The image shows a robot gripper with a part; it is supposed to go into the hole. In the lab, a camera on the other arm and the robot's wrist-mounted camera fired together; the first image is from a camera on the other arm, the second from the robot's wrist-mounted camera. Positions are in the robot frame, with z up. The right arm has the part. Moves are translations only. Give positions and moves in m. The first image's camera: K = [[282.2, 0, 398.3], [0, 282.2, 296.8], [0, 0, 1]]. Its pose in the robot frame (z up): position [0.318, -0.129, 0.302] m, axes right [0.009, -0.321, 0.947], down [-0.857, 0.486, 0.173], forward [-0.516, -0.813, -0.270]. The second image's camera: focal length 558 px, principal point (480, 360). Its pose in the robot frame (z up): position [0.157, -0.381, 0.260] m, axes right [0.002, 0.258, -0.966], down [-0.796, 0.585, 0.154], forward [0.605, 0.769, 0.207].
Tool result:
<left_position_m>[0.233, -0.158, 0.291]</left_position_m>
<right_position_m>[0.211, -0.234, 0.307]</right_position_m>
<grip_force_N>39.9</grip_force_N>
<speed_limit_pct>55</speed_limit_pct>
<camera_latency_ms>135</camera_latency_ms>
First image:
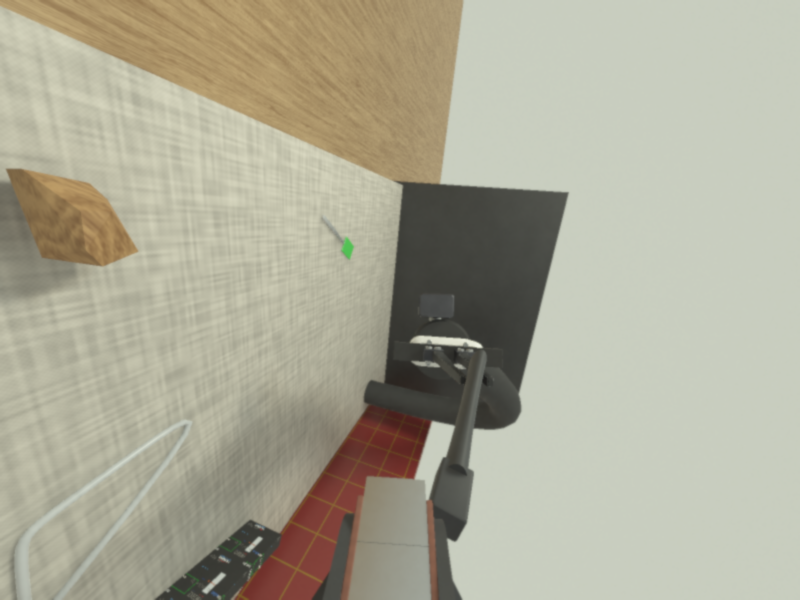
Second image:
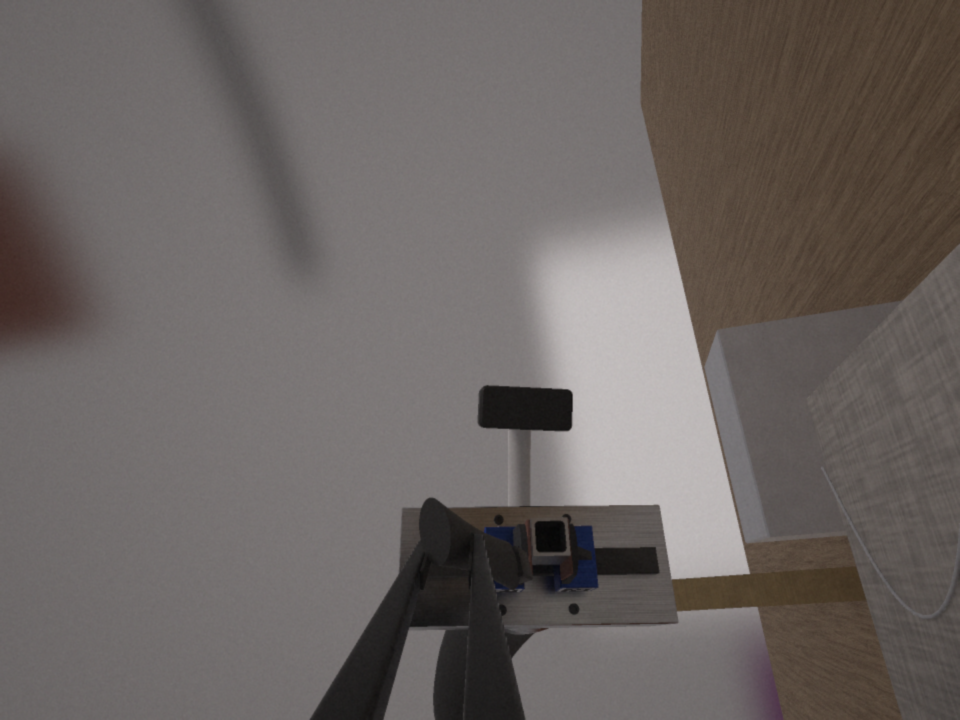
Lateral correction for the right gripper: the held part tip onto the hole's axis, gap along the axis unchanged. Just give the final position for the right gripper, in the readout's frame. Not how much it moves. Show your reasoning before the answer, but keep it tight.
Now at [0.211, -0.234, 0.307]
Move by [0.012, 0.002, -0.014]
x: 0.211 + 0.012 = 0.223
y: -0.234 + 0.002 = -0.232
z: 0.307 - 0.014 = 0.293
Answer: [0.223, -0.232, 0.293]
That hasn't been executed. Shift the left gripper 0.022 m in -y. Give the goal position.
[0.233, -0.180, 0.291]
